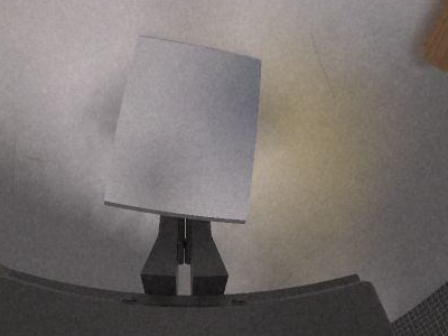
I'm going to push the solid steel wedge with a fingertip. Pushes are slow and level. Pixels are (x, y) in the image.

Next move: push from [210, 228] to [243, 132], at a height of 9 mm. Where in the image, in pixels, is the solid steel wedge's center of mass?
[185, 133]

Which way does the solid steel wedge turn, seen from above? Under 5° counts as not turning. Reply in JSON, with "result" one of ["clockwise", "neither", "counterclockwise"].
{"result": "counterclockwise"}
